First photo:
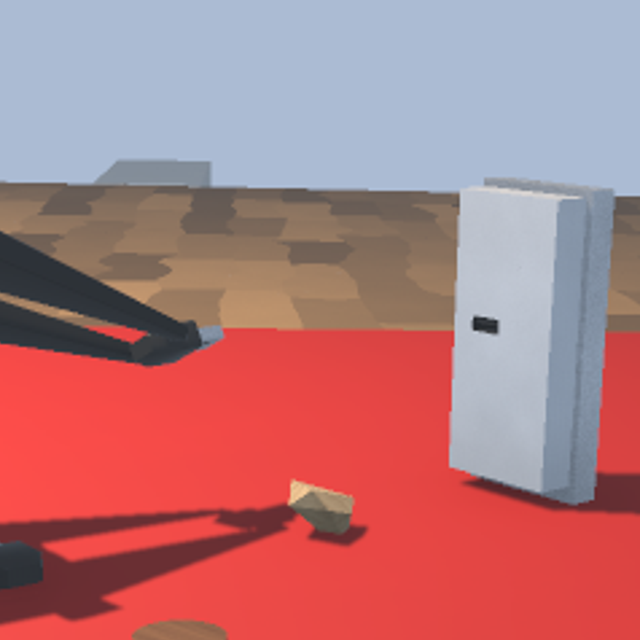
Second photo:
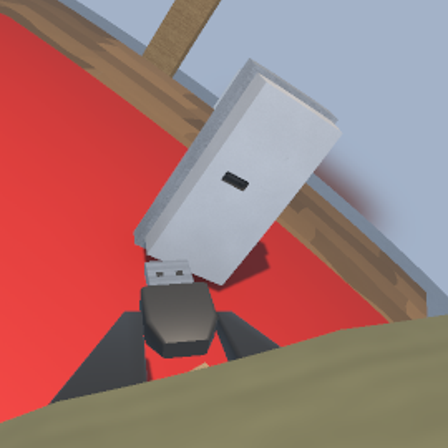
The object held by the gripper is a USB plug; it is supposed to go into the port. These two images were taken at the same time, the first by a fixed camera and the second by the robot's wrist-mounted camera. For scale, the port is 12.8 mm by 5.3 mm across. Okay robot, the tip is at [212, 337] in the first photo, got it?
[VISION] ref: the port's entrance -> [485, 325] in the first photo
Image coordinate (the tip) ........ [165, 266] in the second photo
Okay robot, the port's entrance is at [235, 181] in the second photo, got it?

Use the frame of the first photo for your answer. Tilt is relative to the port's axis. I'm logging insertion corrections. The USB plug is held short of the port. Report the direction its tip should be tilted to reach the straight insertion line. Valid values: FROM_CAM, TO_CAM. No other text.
TO_CAM

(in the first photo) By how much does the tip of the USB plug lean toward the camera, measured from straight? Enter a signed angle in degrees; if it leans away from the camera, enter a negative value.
-4°

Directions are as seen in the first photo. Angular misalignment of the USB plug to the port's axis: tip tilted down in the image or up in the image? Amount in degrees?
Up, 1°

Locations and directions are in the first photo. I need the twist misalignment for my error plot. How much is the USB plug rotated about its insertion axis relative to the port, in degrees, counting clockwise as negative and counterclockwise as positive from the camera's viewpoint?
28°

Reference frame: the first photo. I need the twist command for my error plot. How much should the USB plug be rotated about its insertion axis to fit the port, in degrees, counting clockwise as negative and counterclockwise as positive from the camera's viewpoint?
-28°

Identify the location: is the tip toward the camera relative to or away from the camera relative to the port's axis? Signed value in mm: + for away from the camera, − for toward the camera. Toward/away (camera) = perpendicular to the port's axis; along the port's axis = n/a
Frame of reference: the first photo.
44

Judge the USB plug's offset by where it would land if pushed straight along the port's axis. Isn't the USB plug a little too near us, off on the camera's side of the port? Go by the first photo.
No

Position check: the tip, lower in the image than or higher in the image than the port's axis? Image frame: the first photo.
Higher

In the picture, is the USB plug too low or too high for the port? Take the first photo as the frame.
It's too high in the picture.
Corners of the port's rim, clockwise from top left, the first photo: [472, 315], [499, 320], [498, 335], [472, 330]
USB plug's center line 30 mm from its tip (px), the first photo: [141, 347]
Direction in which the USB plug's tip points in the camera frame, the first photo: [0.68, -0.20, 0.70]
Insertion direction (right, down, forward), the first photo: [0.74, -0.18, 0.65]
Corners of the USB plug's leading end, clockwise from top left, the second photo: [144, 261], [187, 258], [186, 270], [144, 273]
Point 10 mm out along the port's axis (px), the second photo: [240, 192]
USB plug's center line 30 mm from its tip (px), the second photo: [185, 348]
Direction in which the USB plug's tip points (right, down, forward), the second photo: [-0.10, -0.63, 0.77]
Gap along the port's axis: 84 mm
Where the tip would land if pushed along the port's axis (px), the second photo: [145, 141]
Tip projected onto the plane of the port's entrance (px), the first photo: [396, 314]

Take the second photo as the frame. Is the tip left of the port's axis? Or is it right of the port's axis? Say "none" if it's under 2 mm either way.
Left

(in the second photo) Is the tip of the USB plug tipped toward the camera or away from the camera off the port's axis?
Toward
